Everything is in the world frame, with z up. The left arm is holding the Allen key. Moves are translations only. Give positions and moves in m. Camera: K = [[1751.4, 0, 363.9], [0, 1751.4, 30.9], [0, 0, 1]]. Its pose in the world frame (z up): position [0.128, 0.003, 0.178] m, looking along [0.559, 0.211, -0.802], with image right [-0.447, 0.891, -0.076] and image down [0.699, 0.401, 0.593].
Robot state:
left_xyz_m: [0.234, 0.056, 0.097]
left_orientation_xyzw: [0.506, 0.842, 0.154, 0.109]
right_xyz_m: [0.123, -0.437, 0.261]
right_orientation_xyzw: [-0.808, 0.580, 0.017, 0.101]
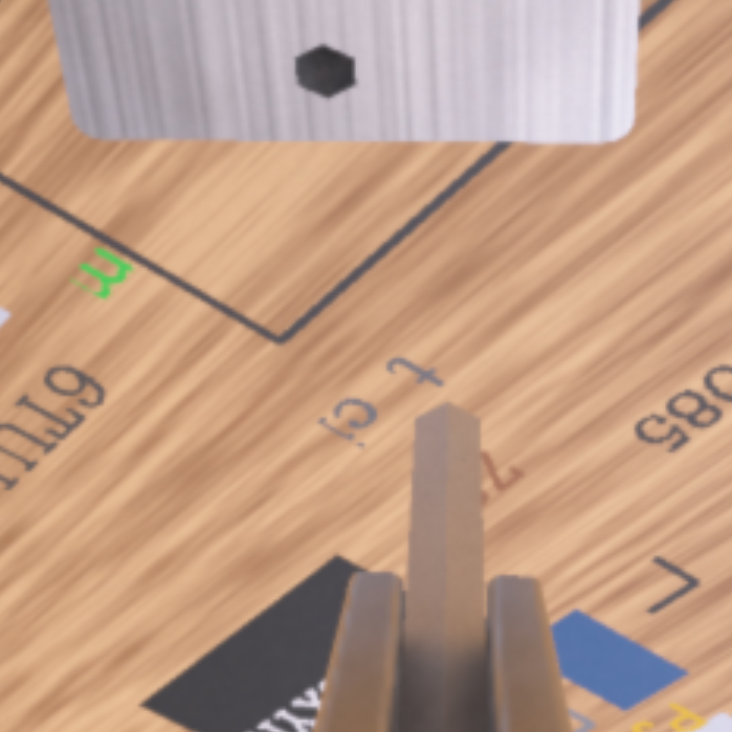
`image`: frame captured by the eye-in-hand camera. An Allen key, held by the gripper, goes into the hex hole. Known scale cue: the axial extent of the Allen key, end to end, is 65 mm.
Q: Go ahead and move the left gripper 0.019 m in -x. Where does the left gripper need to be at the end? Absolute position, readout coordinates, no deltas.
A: [0.215, 0.056, 0.097]

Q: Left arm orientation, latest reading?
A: [0.506, 0.842, 0.154, 0.109]
